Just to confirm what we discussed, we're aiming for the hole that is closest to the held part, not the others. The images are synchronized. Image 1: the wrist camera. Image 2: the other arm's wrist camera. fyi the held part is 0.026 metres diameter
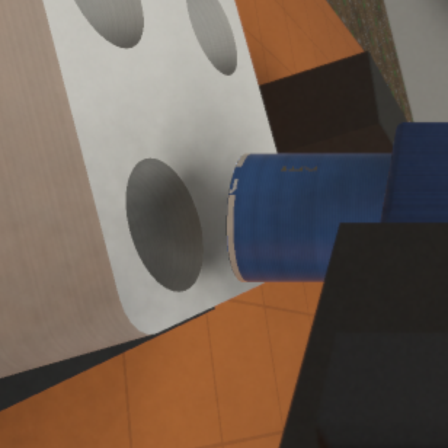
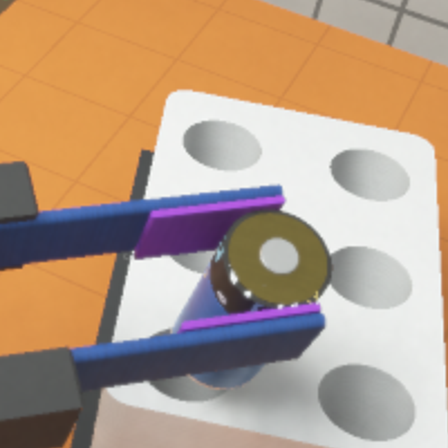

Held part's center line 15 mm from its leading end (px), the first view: (317, 216)
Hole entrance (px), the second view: (187, 363)
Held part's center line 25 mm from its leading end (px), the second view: (245, 305)
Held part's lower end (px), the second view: (217, 345)
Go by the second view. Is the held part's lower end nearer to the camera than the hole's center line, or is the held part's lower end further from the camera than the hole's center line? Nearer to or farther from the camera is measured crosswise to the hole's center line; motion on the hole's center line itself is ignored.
Nearer
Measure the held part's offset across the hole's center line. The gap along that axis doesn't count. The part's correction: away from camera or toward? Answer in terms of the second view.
Away from the camera.
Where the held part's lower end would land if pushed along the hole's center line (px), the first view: (186, 234)
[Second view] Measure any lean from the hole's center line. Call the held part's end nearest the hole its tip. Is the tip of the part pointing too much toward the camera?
No
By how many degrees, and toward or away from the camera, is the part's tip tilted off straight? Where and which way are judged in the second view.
16 degrees, away from the camera.
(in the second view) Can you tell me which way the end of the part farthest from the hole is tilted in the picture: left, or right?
Right
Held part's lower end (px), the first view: (244, 216)
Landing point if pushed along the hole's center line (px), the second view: (208, 376)
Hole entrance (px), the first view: (167, 223)
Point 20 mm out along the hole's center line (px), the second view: (200, 315)
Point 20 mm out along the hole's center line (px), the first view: (261, 195)
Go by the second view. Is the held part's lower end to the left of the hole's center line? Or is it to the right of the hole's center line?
Right
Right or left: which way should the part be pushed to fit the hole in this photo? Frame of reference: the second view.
It should be pushed to the left.
